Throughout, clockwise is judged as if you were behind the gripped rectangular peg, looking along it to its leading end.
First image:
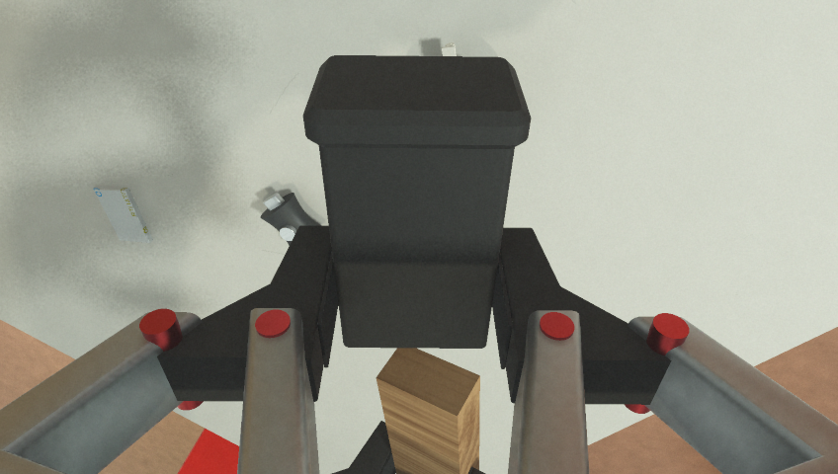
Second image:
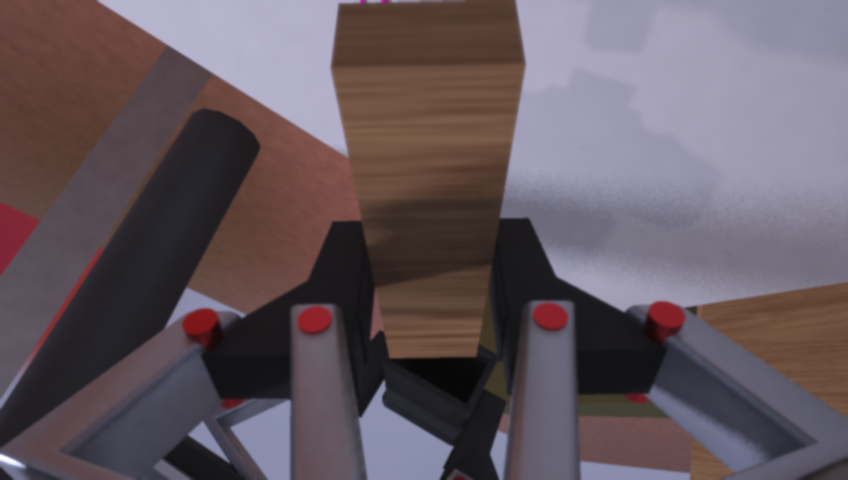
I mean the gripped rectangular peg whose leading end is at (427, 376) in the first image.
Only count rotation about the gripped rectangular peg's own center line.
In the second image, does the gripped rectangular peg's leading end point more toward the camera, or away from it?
Away
